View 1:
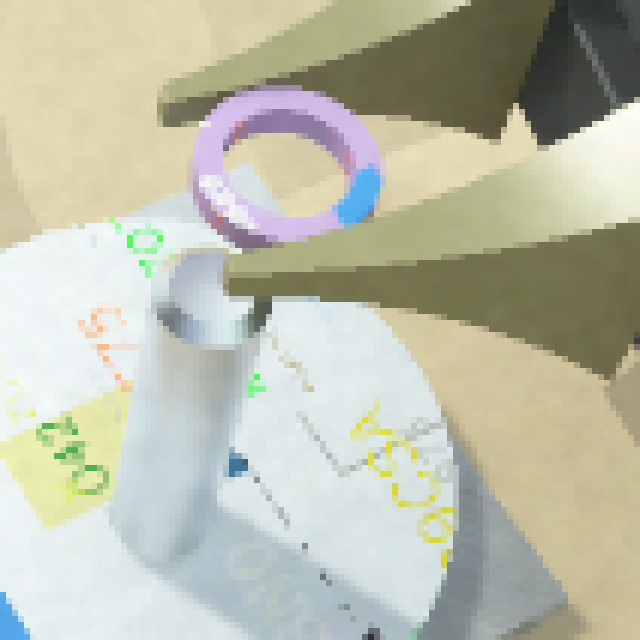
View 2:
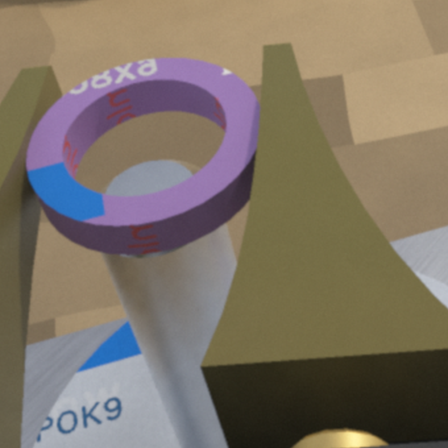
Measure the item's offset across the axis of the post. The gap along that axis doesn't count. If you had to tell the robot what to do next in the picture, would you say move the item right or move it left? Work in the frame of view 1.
I'd say move it left.
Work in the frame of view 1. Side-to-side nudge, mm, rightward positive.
-4.8 mm
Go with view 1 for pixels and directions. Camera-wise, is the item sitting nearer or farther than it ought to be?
farther
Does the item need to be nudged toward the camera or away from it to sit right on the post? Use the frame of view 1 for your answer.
Toward it
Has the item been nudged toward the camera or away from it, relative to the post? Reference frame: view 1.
Away from it
